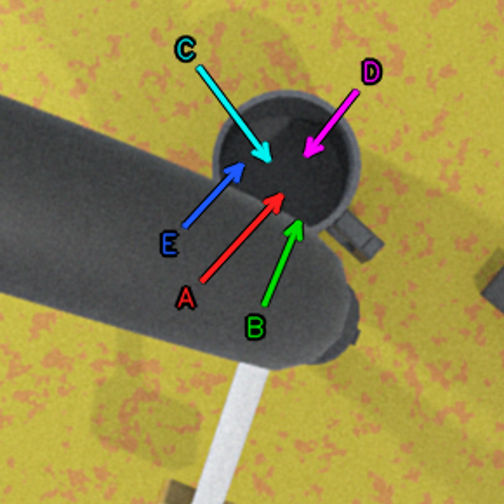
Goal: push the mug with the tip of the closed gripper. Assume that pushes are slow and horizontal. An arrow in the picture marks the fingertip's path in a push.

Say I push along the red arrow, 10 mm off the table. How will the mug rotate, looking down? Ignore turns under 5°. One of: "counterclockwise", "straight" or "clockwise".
straight
